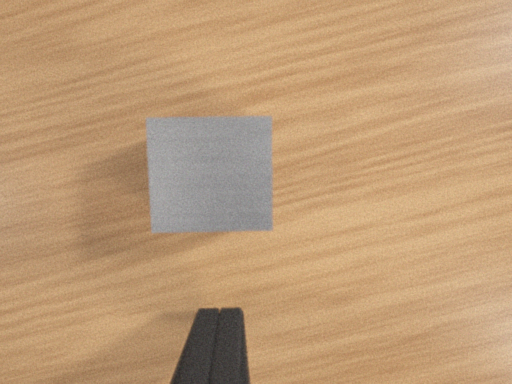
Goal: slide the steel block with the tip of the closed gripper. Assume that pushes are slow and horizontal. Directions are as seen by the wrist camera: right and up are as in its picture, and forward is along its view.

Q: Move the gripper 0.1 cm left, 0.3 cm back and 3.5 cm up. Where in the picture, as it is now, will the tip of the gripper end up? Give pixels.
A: (217, 209)

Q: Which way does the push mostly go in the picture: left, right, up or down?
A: up

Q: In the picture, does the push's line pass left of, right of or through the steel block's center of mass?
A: Through it

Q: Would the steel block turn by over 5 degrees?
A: No

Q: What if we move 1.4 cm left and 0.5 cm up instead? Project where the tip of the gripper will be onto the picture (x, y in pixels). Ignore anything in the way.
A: (172, 310)
